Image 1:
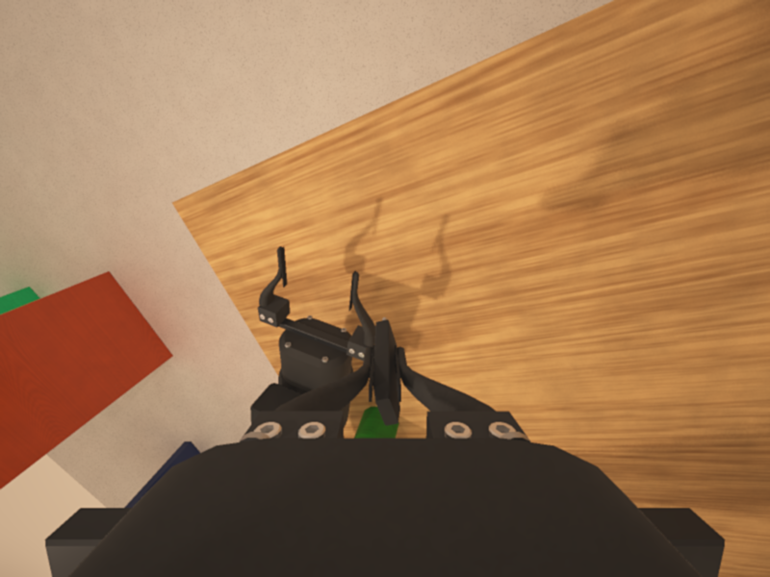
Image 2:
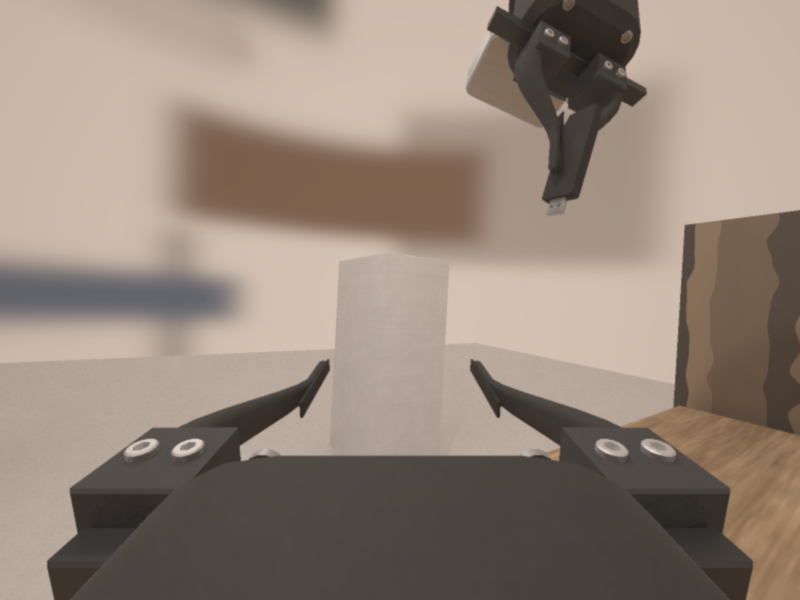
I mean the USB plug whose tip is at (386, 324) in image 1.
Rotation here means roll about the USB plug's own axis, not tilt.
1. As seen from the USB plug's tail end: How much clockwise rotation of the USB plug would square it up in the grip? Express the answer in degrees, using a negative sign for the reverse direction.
15
